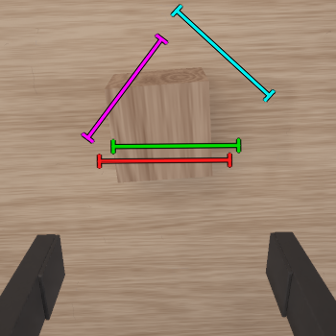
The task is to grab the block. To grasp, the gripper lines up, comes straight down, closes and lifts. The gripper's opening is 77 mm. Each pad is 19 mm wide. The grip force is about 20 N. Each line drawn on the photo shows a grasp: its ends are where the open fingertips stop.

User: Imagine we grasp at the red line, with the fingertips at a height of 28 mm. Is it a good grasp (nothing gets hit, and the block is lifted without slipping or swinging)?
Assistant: Yes
